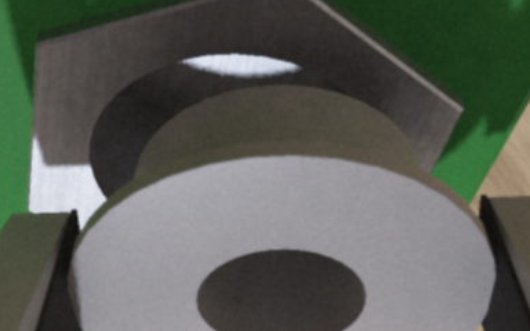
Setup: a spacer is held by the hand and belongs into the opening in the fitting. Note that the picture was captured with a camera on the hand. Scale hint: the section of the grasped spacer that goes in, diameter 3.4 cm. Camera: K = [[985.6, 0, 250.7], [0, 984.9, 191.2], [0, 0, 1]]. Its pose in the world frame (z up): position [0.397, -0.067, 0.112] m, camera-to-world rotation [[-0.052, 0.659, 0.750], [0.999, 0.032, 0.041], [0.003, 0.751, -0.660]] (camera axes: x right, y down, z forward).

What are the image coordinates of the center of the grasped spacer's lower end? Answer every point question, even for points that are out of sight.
(277, 190)
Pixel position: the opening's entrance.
(233, 164)
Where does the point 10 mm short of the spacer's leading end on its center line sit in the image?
(279, 257)
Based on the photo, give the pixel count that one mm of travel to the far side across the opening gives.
5.5
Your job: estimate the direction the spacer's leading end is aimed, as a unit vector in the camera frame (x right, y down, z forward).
[-0.01, -0.75, 0.66]
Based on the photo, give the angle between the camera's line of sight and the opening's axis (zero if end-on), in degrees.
47
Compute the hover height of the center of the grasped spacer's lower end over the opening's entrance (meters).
0.005
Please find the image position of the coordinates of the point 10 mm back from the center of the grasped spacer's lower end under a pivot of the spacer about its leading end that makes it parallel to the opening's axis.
(279, 257)
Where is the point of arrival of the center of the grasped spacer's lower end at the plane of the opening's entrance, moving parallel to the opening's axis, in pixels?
(276, 160)
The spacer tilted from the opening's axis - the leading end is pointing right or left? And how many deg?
0 degrees
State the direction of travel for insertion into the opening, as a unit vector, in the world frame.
[0.00, 0.00, -1.00]
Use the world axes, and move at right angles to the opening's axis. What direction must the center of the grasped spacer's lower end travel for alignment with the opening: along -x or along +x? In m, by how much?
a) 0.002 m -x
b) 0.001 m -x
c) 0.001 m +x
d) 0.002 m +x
c
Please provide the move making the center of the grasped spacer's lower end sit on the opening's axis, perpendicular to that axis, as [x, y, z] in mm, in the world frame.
[0.8, -5.3, 0.0]
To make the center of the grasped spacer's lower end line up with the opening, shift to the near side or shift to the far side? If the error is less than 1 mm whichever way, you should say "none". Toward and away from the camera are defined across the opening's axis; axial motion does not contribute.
none
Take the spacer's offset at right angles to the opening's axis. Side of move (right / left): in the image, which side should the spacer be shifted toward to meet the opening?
Left
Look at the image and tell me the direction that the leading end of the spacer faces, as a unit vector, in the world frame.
[0.00, -0.01, -1.00]
